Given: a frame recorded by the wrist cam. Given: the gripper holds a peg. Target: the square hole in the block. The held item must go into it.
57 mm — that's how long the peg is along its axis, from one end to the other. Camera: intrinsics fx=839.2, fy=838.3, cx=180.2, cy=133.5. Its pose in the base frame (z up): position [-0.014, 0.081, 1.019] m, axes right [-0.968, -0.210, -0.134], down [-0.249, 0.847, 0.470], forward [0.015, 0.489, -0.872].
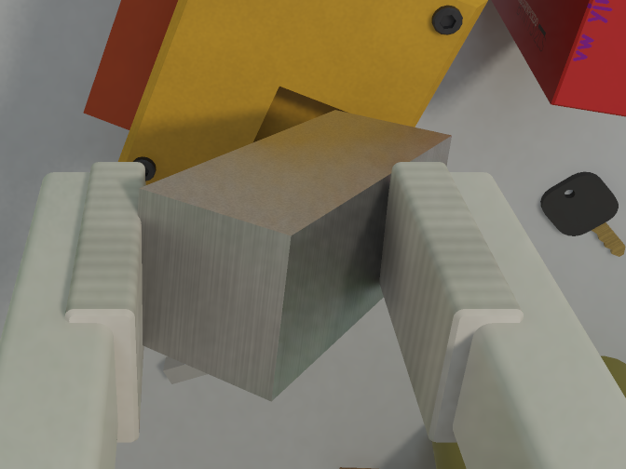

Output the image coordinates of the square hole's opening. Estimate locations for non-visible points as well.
(309, 151)
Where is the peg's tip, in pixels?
(382, 179)
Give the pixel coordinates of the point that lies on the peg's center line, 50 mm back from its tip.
(233, 273)
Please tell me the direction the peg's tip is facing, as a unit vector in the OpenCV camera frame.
[0.57, -0.19, 0.80]
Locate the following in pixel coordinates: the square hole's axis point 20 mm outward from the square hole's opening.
(309, 206)
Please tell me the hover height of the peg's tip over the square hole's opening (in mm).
21 mm
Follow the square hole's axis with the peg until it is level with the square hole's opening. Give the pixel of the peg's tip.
(374, 124)
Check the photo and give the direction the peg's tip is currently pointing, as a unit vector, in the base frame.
[-0.49, 0.11, -0.87]
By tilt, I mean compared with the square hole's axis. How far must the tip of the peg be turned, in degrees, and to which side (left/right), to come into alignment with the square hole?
25 degrees, left
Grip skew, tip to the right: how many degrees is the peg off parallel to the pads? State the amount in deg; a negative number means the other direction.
34
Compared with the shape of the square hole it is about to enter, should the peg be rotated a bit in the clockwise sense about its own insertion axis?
Yes
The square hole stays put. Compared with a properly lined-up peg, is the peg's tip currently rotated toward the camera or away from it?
The tip is rotated 18° away from the camera.
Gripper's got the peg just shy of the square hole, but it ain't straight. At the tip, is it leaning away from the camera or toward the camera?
Away
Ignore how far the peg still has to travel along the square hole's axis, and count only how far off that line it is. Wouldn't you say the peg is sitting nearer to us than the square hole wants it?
Yes
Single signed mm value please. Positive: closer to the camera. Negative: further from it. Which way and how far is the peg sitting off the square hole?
5
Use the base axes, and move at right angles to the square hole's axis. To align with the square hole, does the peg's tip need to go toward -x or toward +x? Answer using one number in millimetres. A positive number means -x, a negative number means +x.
-10
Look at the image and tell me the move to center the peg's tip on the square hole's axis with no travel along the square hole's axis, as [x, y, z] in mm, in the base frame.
[10.3, 9.5, 0.0]
